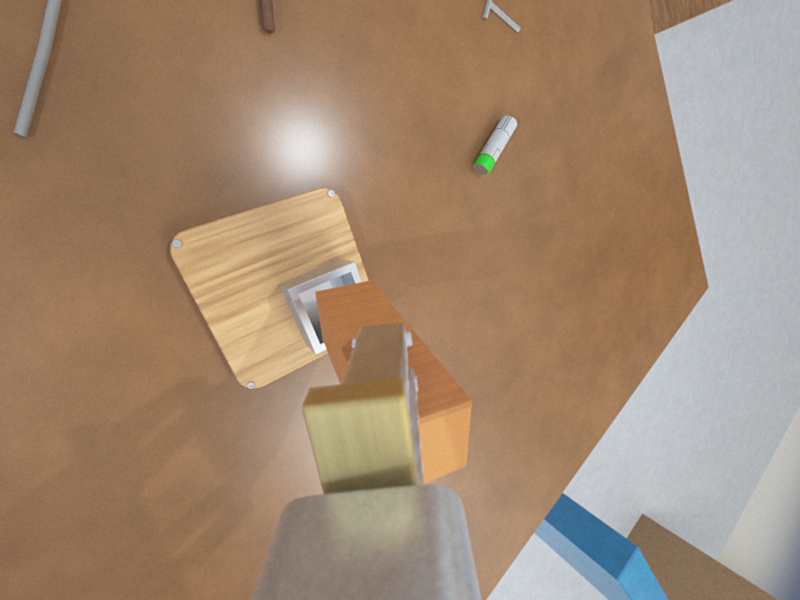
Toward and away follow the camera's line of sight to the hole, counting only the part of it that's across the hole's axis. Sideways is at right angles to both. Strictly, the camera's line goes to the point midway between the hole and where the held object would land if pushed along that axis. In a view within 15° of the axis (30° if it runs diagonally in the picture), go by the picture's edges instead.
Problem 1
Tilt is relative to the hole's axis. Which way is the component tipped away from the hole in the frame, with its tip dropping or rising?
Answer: rising

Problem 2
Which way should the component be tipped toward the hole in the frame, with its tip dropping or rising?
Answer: dropping

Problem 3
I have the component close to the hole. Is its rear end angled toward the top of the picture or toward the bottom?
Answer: Bottom

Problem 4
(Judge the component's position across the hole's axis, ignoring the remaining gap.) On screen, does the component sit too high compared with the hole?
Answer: Yes

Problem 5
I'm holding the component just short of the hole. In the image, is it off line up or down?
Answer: up

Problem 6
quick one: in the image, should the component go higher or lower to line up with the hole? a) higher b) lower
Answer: b

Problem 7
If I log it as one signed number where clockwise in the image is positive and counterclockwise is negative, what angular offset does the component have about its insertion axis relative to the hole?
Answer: 10°

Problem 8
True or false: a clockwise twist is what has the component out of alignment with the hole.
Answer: True

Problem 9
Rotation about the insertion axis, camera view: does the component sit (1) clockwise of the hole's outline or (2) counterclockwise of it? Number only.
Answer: 1

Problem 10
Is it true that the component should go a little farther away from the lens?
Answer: Yes
